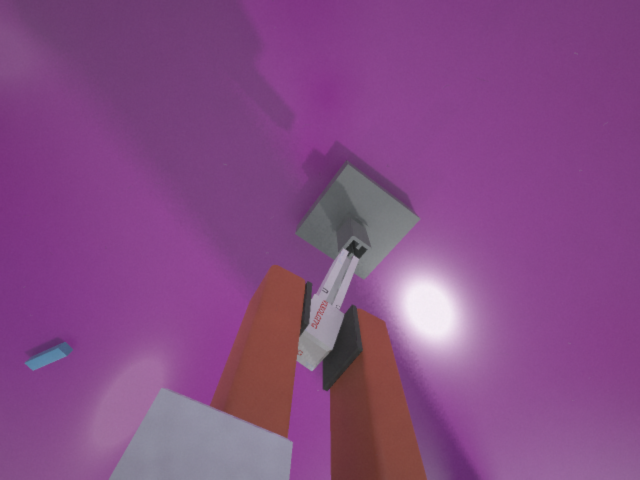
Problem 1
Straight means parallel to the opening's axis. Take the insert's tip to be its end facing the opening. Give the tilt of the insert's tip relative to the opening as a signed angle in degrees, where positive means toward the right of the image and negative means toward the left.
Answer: +15°
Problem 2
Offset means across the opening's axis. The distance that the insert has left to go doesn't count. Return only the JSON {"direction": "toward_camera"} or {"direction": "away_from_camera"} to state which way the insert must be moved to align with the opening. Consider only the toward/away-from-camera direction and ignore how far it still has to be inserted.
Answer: {"direction": "away_from_camera"}
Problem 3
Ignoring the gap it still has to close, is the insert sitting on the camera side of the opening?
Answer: Yes
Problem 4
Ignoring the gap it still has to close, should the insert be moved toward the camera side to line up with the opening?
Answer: No
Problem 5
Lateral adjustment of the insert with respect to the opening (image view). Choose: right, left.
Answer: Right
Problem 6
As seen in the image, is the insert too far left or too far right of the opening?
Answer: Too far left
